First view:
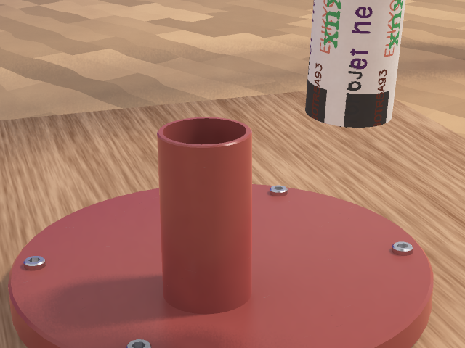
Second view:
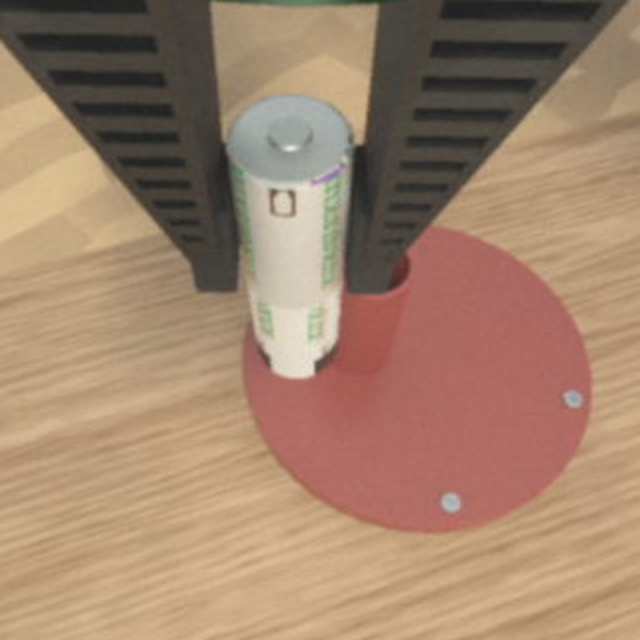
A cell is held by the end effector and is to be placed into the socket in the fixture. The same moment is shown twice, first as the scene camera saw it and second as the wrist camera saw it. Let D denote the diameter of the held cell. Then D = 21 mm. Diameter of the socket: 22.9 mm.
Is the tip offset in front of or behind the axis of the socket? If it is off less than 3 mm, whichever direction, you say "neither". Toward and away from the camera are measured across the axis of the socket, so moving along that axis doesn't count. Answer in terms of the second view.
in front
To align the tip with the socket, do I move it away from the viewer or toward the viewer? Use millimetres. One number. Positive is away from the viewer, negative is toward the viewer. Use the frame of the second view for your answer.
+39.3
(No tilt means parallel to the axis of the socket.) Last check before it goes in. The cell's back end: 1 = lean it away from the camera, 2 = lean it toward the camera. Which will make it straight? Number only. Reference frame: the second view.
1
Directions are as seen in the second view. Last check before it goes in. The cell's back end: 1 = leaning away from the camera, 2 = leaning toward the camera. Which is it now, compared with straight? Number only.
2
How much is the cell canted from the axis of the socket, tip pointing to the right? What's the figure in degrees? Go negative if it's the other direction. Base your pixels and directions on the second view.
+1
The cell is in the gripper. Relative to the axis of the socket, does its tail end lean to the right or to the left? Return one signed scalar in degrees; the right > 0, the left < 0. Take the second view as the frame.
-1
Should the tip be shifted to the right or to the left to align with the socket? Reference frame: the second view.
right
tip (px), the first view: [348, 114]
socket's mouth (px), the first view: [204, 130]
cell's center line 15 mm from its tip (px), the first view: [354, 54]
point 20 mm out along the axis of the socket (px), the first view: [203, 59]
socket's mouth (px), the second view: [373, 263]
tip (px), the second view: [297, 343]
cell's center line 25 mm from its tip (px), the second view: [295, 290]
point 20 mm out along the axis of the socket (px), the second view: [382, 218]
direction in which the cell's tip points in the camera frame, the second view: [0.01, 0.42, 0.91]
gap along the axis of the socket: 12.2 mm
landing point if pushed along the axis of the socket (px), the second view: [296, 365]
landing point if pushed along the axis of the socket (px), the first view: [346, 161]
